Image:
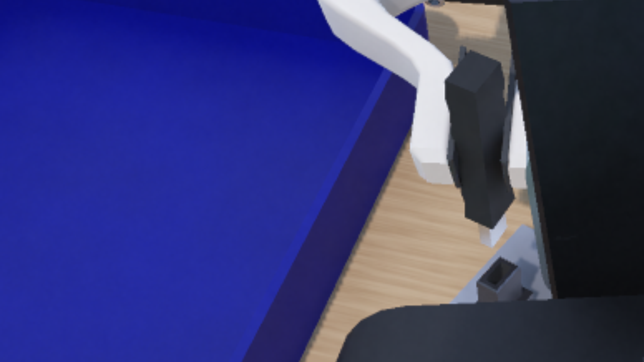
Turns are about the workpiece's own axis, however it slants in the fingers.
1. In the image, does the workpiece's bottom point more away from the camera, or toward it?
Away
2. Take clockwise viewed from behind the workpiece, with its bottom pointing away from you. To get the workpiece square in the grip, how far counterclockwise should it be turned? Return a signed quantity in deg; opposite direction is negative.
25
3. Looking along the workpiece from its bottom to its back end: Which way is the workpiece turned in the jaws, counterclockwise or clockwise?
Counterclockwise
